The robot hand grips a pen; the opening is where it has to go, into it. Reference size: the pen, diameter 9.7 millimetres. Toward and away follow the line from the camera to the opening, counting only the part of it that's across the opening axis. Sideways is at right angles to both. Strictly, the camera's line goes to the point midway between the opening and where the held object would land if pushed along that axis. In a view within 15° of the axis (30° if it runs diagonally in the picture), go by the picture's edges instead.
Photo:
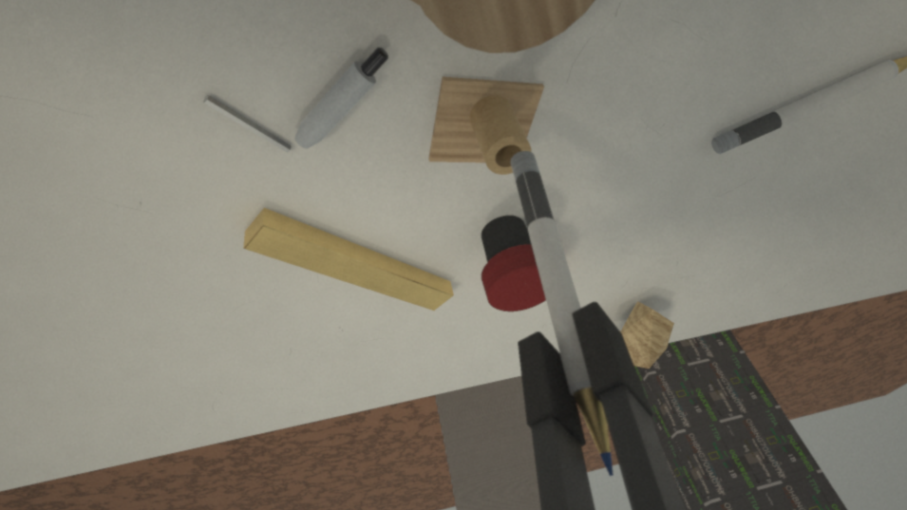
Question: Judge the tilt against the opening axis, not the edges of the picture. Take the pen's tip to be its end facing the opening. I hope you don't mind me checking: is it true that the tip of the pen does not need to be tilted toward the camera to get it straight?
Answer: Yes

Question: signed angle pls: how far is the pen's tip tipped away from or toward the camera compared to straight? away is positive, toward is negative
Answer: -3°

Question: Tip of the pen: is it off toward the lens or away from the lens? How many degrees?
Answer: Toward the lens, 3°

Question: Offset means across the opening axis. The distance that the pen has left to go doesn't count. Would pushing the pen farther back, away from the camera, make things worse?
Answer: No

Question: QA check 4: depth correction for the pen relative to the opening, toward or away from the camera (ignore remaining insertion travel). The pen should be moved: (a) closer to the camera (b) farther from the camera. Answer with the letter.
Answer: b

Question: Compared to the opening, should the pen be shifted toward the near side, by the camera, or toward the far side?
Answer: Toward the far side, 5 mm.

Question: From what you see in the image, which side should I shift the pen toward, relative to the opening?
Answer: The left

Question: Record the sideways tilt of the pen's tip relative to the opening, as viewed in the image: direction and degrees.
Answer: Right, 6°
